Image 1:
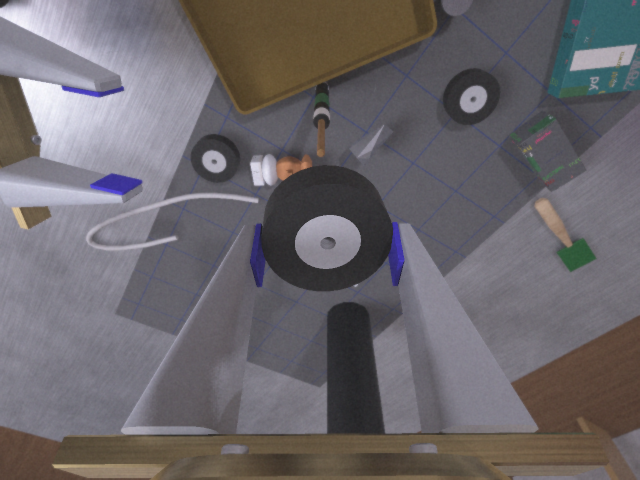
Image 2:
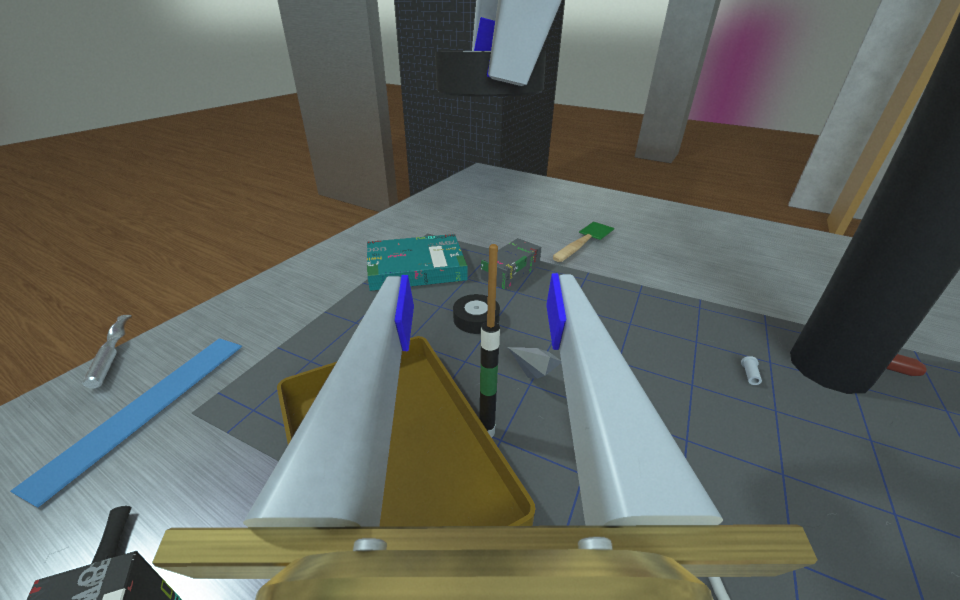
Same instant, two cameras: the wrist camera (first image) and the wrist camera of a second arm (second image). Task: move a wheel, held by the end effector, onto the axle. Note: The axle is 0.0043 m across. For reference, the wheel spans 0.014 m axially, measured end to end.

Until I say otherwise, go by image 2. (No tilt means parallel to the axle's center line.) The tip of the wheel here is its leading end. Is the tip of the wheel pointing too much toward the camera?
Yes

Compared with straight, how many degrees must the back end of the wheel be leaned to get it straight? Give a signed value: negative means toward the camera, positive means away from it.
-4.4°

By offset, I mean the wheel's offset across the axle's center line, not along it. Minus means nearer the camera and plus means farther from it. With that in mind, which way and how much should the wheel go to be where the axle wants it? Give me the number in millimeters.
-1 mm

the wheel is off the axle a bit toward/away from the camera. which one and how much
away, 1 mm

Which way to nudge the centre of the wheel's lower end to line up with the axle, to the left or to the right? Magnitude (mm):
4 mm right

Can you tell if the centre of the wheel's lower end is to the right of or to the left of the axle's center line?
left
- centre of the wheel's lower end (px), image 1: [324, 220]
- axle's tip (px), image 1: [320, 153]
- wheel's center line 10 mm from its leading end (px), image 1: [327, 236]
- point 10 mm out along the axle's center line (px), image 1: [320, 161]
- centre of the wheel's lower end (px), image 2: [490, 91]
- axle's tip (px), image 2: [493, 245]
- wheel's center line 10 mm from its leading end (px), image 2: [490, 63]
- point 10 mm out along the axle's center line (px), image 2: [494, 226]
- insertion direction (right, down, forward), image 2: [-0.01, 0.82, 0.57]
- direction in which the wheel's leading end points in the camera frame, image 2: [0.01, 0.86, 0.50]
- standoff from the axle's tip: 69 mm
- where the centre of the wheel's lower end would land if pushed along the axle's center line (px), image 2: [486, 243]
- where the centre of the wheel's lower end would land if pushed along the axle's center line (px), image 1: [324, 147]
